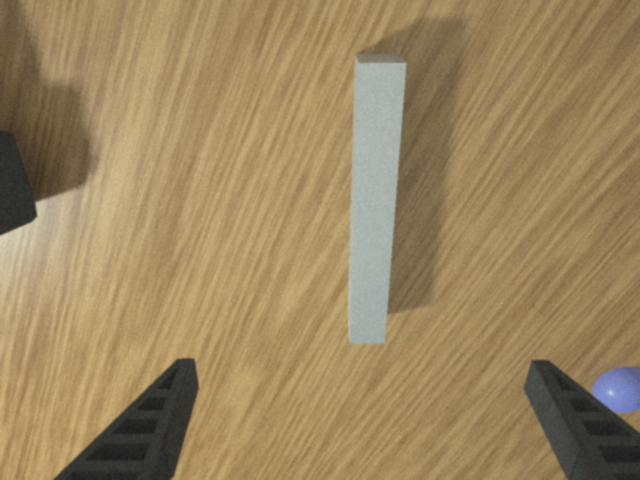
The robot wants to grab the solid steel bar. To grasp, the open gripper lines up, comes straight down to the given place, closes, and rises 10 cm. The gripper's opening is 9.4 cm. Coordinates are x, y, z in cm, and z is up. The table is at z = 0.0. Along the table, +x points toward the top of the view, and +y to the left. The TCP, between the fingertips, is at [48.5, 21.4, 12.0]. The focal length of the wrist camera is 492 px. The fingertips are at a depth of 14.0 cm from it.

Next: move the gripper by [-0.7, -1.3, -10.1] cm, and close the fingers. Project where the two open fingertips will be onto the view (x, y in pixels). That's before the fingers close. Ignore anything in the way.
[274, 228] and [473, 230]

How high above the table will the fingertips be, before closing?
1.9 cm

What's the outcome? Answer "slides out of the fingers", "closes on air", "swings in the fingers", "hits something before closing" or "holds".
holds

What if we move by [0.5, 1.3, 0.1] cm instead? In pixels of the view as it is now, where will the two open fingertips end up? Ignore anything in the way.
[149, 362] and [486, 363]
